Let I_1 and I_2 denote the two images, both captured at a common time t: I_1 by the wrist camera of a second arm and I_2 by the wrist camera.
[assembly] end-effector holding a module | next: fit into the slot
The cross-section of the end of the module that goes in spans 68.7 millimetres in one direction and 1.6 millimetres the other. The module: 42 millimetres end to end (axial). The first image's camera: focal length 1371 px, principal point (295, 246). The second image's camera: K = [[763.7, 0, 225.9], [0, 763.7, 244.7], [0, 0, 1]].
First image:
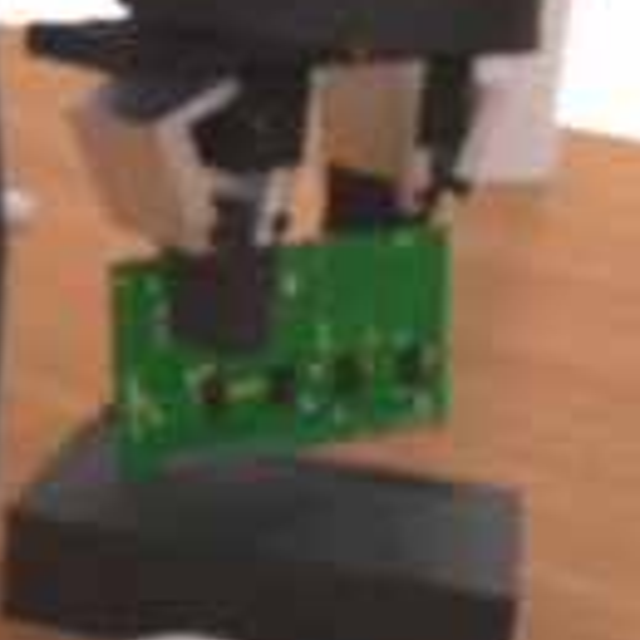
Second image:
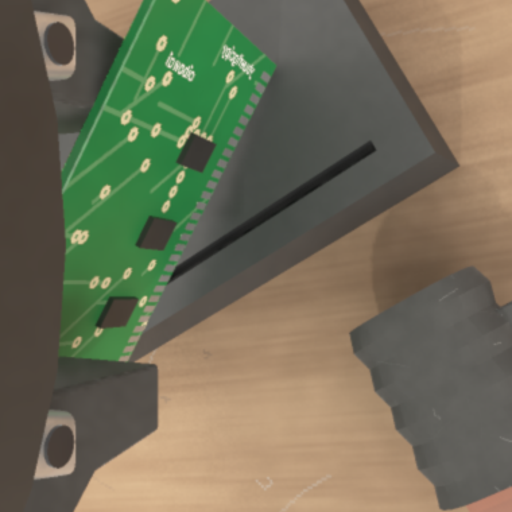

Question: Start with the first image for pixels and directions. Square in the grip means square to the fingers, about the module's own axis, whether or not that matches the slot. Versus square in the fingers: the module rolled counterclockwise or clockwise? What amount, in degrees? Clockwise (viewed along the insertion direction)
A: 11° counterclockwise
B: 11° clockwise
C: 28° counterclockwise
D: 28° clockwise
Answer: D
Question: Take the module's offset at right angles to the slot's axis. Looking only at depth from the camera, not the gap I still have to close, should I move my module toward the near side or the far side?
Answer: Toward the far side.
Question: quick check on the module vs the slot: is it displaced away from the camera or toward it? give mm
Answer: toward the camera, 2.9 mm
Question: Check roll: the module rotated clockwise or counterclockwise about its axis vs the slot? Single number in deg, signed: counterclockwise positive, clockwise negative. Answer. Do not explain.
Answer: 33
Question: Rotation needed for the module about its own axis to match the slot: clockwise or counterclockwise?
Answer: Clockwise
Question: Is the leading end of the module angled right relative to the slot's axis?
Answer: Yes
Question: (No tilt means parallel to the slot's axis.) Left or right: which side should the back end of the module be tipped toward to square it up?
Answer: Right
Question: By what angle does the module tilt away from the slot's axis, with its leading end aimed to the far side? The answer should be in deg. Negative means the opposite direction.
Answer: -1
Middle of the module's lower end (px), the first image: (287, 450)
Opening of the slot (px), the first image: (279, 461)
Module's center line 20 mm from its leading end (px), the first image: (286, 353)
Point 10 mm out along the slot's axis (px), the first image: (284, 415)
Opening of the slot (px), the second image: (207, 252)
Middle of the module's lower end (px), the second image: (182, 244)
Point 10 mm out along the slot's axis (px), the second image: (179, 252)
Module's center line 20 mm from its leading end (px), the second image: (127, 236)
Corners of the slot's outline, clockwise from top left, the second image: (72, 333), (365, 143), (371, 153), (76, 342)
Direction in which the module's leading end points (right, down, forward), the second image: [0.36, 0.05, 0.93]
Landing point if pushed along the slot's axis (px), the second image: (193, 244)
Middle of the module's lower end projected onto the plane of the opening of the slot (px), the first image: (285, 468)
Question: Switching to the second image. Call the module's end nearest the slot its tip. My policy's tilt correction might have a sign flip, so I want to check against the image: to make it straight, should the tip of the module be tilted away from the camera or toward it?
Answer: The tip should be tilted toward the camera.
